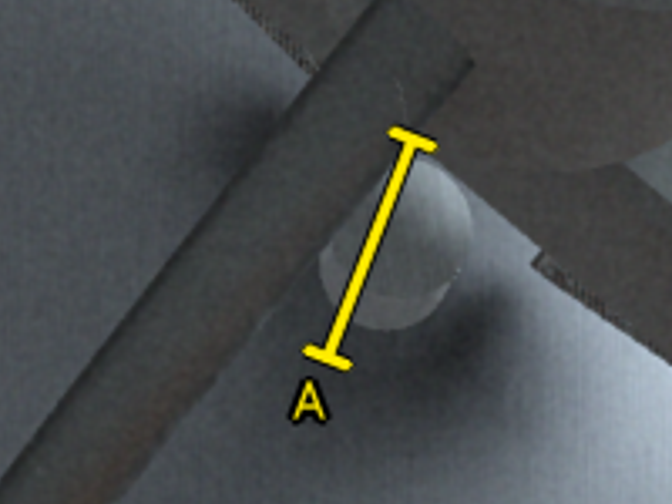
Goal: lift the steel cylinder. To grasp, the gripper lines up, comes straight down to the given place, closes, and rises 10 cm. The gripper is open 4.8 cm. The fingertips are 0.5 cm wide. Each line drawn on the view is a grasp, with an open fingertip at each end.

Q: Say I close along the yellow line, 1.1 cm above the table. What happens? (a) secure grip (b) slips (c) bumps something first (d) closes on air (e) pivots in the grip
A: a
